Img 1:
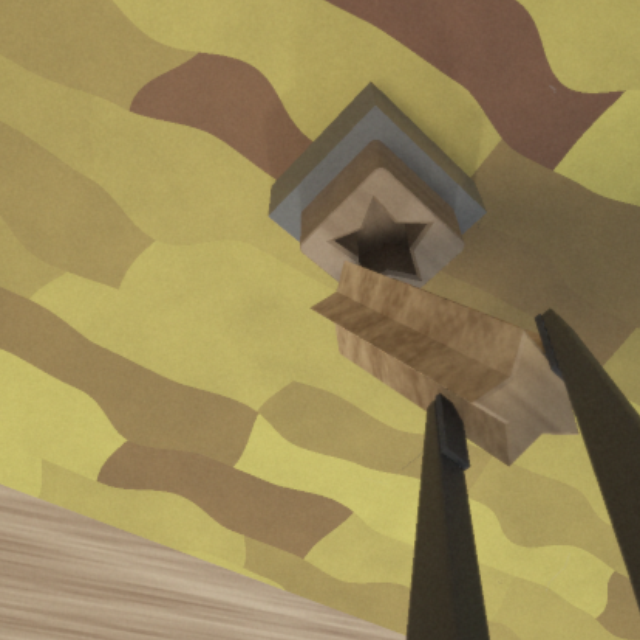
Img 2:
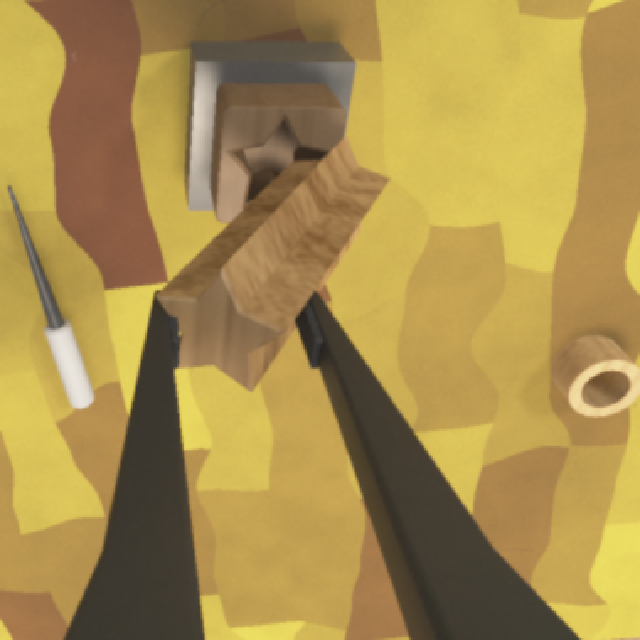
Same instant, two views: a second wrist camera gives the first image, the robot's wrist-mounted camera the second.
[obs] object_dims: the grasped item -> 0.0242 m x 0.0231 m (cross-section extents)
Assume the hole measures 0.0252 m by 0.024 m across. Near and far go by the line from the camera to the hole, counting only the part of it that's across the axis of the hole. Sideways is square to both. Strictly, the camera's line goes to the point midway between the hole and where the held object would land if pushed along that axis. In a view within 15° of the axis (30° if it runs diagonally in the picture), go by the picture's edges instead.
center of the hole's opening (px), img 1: (383, 247)
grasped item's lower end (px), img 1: (355, 306)
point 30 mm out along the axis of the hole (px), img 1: (391, 305)
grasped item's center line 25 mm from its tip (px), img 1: (396, 327)
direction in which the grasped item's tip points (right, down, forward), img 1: [-0.39, -0.24, 0.89]
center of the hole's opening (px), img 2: (278, 168)
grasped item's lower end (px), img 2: (339, 183)
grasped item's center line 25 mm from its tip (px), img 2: (310, 218)
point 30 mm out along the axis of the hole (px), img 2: (298, 217)
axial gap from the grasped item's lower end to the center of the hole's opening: 13.0 mm
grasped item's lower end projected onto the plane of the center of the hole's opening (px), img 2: (328, 163)
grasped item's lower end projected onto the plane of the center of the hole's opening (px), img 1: (353, 281)
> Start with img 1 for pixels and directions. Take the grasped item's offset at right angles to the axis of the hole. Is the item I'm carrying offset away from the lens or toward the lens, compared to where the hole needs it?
It's offset away from the lens.
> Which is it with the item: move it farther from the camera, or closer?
Move it closer to the camera, 9.3 mm.
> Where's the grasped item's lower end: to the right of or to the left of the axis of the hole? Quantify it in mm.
left, 9.0 mm
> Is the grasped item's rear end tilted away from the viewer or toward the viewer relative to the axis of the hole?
toward
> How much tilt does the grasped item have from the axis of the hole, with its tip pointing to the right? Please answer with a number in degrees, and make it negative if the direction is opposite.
-22
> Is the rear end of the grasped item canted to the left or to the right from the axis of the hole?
right
